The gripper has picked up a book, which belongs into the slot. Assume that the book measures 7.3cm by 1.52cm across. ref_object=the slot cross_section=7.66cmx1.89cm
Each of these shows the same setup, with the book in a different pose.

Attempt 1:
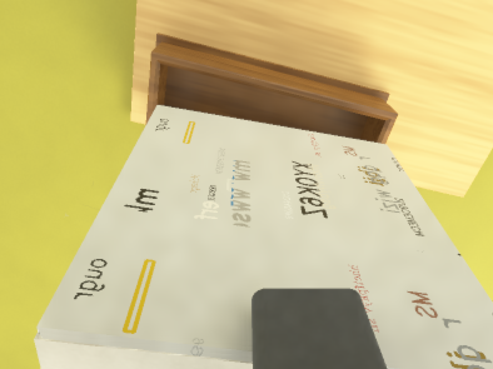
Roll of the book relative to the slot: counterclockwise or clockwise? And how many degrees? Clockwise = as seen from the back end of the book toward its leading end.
3° counterclockwise
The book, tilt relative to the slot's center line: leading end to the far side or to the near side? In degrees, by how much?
2° to the near side
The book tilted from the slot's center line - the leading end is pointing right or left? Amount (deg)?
1° right
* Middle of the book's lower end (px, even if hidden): (270, 147)

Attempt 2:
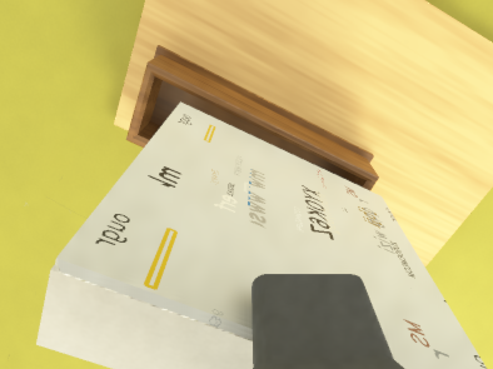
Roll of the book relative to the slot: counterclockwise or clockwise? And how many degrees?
1° counterclockwise
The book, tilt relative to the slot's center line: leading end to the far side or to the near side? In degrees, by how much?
0°
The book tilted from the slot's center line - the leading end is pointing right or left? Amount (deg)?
0°
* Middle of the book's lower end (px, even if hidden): (276, 171)

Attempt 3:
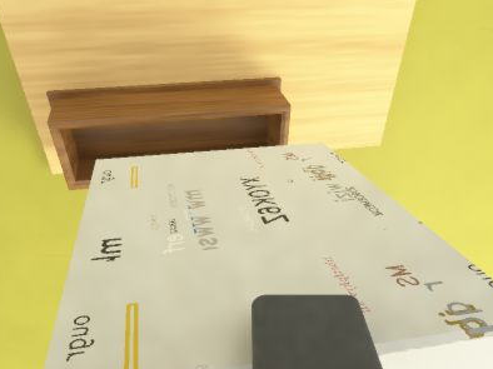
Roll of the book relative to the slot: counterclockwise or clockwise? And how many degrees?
0°
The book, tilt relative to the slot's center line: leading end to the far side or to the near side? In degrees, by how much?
9° to the far side
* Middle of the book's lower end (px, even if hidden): (215, 172)

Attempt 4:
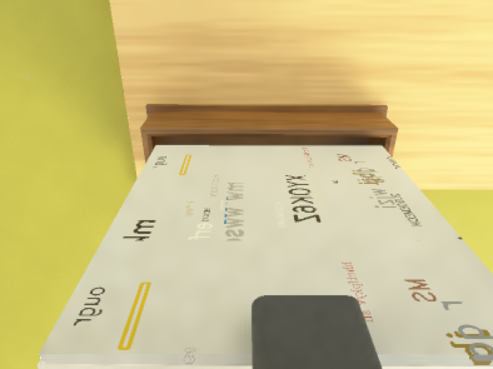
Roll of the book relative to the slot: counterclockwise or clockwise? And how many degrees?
0°
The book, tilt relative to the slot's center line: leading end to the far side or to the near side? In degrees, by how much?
0°
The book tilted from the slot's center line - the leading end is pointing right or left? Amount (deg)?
0°
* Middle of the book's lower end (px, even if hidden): (268, 167)

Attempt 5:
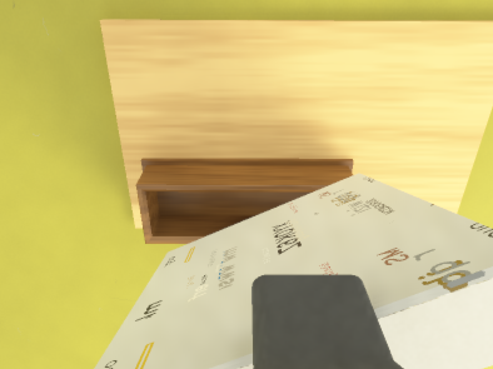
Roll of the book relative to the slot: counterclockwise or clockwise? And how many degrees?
23° counterclockwise
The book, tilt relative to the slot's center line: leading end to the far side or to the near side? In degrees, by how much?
14° to the far side
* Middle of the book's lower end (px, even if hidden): (267, 232)

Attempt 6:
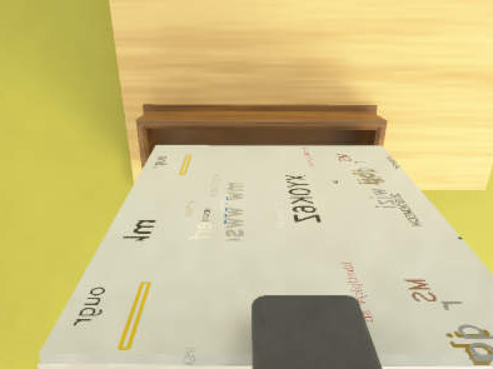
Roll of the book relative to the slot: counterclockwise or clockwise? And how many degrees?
0°
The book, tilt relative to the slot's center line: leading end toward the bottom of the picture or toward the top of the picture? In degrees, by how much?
5° up
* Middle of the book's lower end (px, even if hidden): (268, 167)
